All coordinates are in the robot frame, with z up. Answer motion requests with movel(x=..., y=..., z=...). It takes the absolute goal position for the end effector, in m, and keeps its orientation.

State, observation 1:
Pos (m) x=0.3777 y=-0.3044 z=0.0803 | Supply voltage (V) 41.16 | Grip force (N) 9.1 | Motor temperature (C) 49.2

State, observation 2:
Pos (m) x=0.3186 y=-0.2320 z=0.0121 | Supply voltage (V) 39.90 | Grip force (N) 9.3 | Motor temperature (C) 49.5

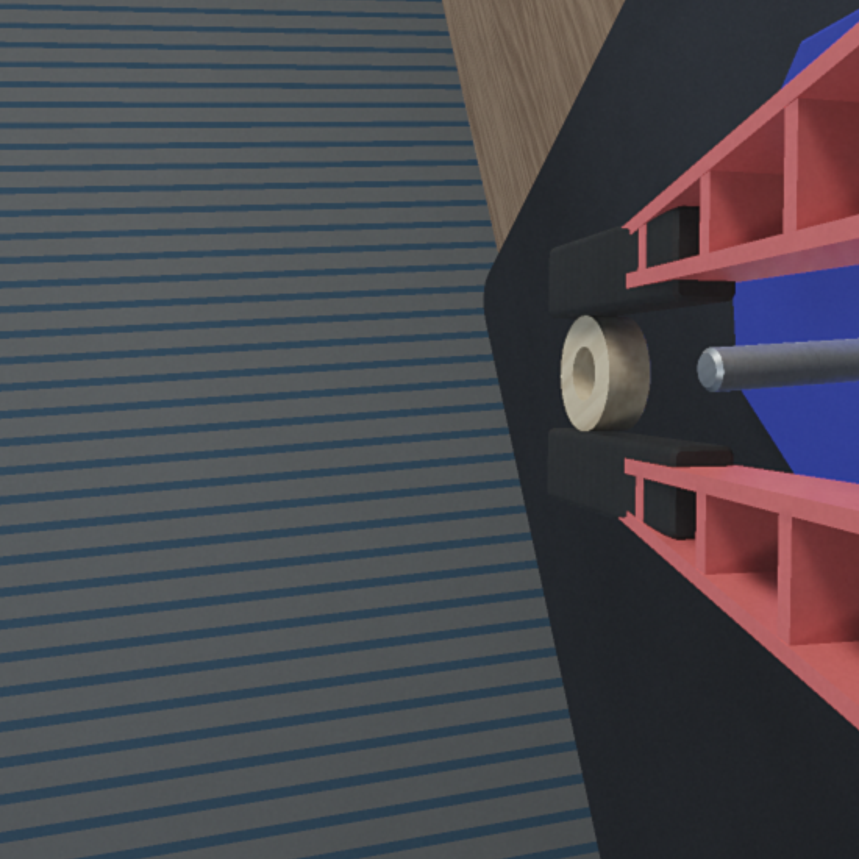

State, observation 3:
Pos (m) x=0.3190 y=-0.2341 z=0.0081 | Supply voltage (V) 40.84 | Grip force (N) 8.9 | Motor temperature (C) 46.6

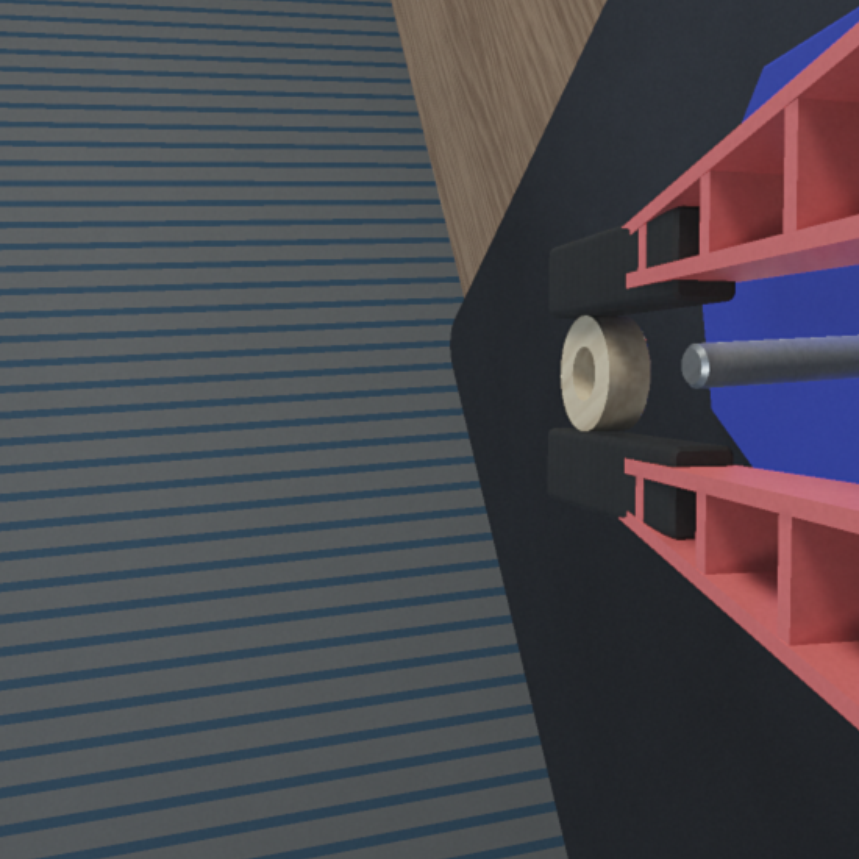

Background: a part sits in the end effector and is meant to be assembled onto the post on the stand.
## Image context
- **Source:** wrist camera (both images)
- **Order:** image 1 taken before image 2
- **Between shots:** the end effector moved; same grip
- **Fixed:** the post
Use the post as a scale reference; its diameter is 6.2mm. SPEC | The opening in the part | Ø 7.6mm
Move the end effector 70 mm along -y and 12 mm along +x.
movel(x=0.3310, y=-0.3041, z=0.0081)
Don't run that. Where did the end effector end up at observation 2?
x=0.3186 y=-0.2320 z=0.0121
